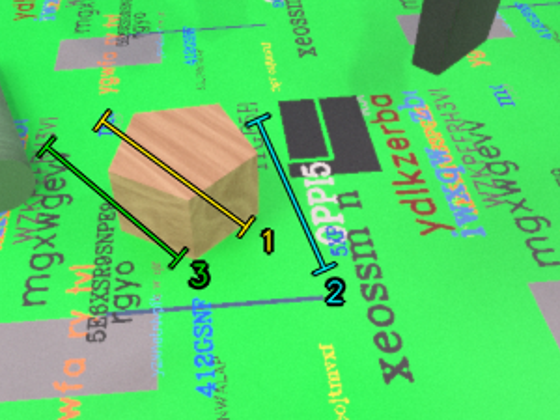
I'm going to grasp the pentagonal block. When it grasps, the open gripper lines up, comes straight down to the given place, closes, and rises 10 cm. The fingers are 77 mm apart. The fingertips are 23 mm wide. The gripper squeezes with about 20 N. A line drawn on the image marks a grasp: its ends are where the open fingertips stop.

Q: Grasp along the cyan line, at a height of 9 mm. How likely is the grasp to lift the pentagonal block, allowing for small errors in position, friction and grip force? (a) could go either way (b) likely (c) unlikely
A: c
